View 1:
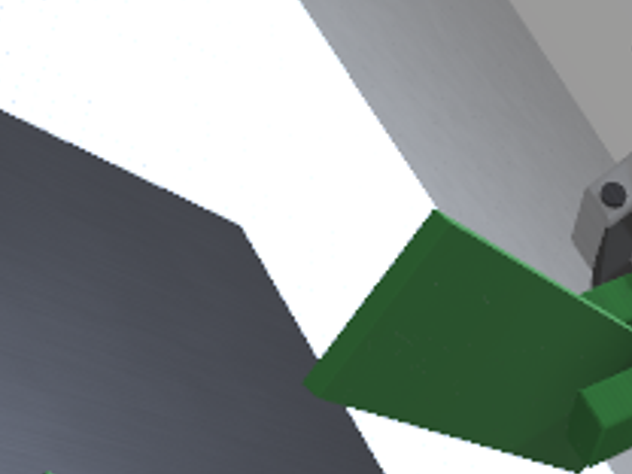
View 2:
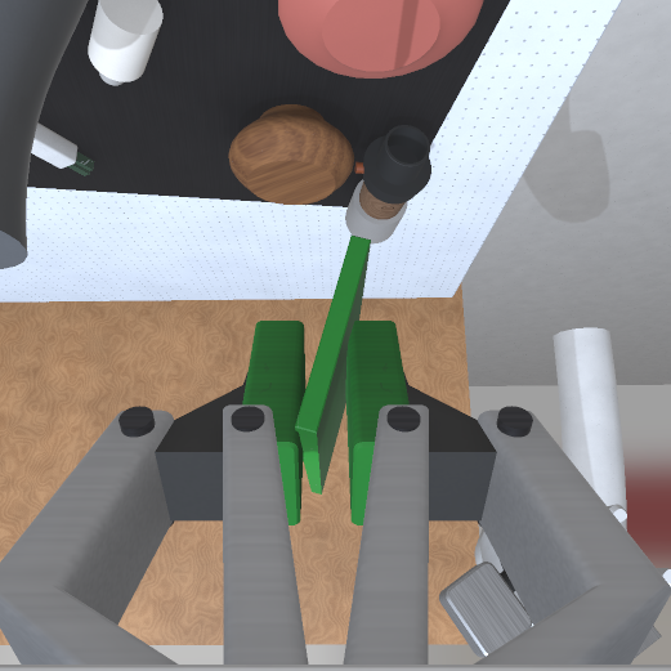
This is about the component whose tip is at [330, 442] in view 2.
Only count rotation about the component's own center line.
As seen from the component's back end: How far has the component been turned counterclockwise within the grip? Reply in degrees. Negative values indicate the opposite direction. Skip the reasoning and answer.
-15

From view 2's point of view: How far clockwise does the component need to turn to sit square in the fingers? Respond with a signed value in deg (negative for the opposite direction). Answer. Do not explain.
-15
